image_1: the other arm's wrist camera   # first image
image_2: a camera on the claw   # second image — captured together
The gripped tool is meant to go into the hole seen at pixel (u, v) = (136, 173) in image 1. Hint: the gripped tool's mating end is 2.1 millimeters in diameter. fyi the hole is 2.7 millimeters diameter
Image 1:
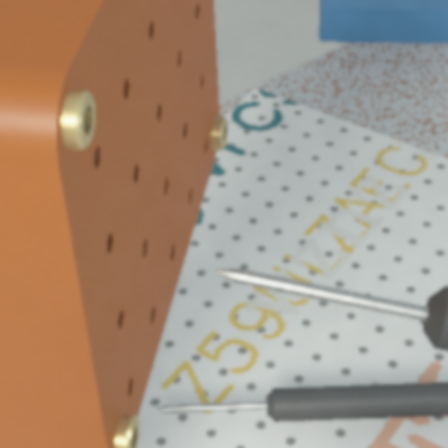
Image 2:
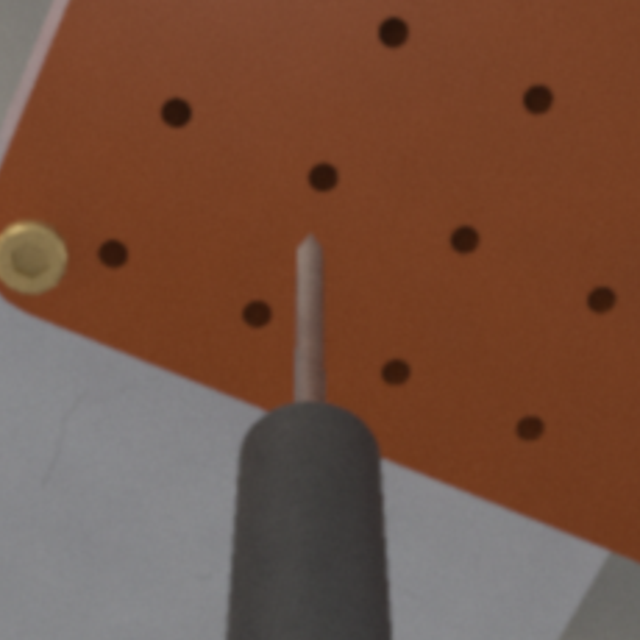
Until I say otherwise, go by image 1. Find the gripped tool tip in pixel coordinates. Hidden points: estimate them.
[216, 271]
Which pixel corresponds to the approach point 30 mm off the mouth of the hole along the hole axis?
[358, 192]
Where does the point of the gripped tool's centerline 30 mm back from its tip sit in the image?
[424, 313]
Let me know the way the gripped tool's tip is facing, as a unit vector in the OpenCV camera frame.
[-0.98, -0.19, 0.06]
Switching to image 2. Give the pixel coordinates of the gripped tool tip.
[310, 235]
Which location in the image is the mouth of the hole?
[393, 32]
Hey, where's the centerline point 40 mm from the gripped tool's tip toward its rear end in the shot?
[309, 535]
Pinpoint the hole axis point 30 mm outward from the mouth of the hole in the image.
[437, 116]
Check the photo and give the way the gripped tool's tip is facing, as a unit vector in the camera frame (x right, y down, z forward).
[0.00, -0.49, 0.87]
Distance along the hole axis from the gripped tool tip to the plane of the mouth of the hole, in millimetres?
10.4 mm
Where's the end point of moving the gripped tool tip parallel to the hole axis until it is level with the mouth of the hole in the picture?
[304, 199]
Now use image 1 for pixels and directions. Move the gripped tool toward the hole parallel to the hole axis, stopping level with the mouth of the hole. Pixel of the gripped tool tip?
[145, 264]
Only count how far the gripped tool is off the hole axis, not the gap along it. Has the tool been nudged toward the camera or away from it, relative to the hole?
Away from it
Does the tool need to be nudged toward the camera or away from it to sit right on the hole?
Toward it
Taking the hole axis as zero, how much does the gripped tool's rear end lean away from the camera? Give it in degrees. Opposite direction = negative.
7
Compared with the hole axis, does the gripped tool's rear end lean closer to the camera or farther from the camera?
farther
